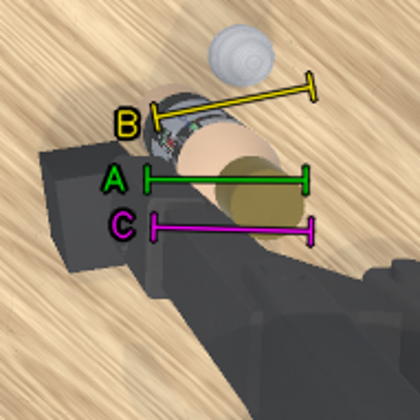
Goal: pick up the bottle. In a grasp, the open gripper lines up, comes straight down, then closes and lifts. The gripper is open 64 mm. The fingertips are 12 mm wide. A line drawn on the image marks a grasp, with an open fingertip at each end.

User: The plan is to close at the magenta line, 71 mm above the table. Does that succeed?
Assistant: No.
